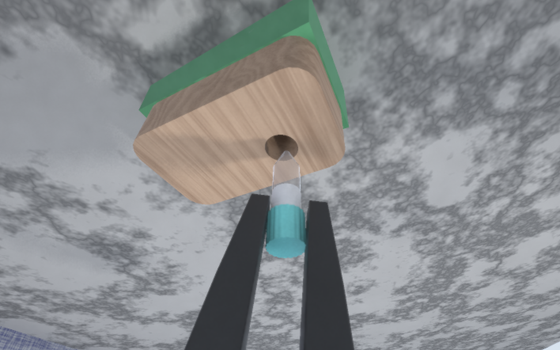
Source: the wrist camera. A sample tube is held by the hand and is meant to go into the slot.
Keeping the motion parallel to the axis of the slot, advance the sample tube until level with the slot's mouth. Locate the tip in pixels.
(287, 145)
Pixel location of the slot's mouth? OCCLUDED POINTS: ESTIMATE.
(281, 148)
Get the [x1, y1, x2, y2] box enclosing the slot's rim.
[264, 134, 298, 160]
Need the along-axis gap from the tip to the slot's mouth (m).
0.0047 m
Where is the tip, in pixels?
(286, 153)
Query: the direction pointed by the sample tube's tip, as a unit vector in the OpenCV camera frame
[-0.03, -0.80, 0.60]
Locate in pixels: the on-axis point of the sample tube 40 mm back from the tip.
(286, 231)
